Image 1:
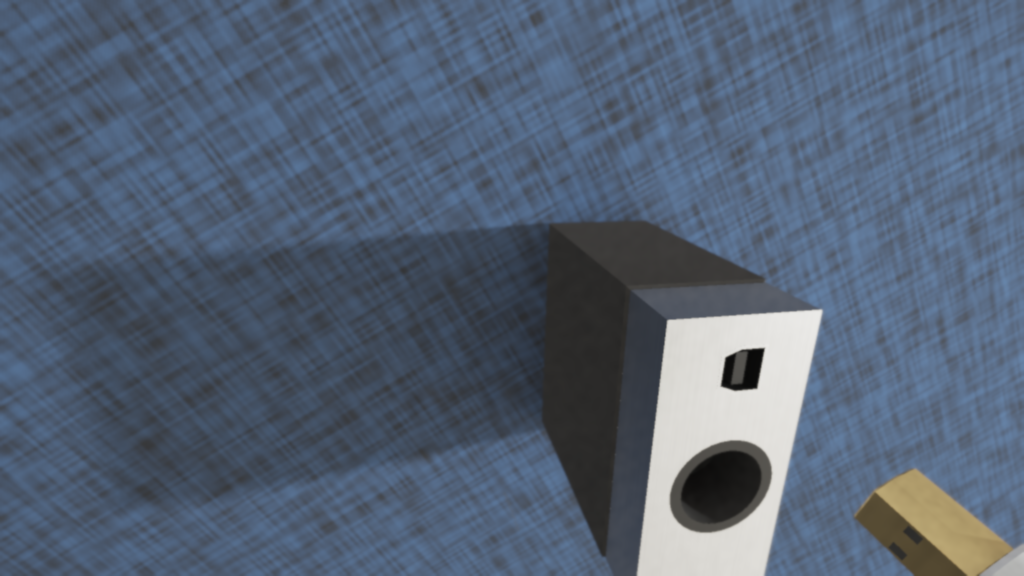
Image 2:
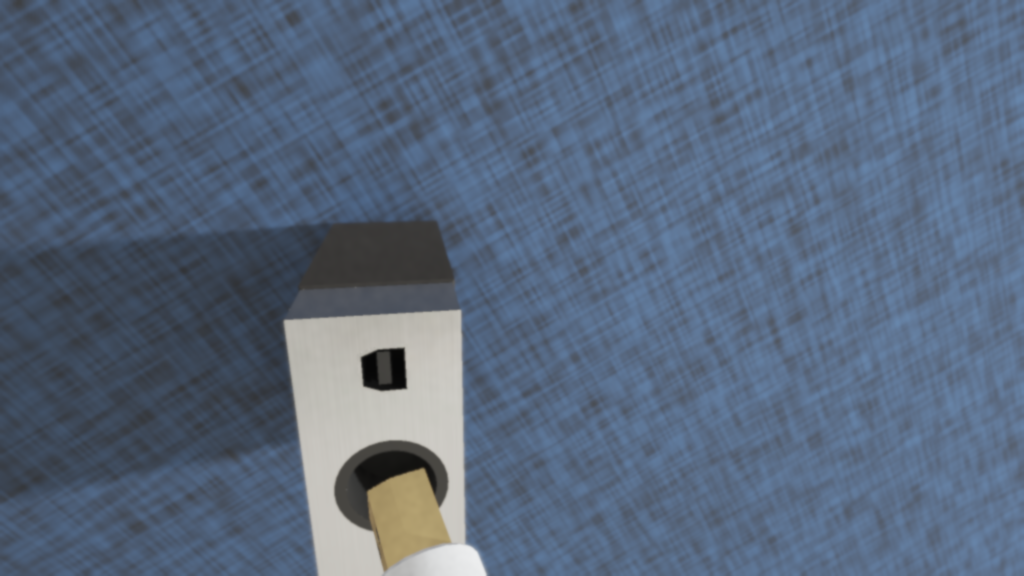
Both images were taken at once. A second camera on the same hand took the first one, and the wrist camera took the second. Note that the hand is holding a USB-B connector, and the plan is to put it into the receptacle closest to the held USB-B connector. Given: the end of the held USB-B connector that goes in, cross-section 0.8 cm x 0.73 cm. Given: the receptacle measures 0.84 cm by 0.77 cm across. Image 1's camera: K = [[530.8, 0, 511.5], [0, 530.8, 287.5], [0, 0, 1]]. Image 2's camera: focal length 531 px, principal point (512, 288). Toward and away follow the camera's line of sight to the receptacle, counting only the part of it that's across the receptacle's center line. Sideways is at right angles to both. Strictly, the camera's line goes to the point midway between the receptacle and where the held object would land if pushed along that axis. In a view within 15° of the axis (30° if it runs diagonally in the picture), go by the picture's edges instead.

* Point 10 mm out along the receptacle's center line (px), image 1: (779, 399)
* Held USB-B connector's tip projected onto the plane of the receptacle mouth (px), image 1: (749, 387)
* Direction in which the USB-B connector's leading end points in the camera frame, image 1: [-0.42, -0.55, 0.73]
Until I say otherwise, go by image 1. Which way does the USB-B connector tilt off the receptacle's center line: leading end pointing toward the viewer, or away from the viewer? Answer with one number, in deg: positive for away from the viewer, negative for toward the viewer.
-21.3
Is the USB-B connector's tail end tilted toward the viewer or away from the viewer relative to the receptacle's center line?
Away
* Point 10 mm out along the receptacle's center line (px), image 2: (382, 399)
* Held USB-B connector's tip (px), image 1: (880, 494)
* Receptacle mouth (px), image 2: (384, 370)
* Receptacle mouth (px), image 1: (742, 370)
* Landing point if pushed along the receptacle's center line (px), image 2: (397, 387)
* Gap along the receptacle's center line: 0.0282 m
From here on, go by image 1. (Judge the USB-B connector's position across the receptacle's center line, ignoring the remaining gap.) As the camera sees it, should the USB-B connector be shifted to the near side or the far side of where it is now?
the near side
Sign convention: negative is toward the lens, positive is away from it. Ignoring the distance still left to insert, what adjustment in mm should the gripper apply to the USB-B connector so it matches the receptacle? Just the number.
-3.9
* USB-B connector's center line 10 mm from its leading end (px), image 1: (959, 565)
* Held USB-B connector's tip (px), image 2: (396, 494)
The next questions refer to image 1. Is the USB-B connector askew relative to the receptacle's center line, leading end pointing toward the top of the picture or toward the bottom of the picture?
Up
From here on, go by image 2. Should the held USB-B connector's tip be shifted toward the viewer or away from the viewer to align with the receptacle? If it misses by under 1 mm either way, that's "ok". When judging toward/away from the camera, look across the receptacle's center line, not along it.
Toward
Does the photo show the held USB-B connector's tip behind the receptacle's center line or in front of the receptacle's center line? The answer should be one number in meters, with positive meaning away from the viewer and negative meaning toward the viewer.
0.0035
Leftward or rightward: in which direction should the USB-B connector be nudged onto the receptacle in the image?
Leftward
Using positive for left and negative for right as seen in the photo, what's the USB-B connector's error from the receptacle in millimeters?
-2.5 mm
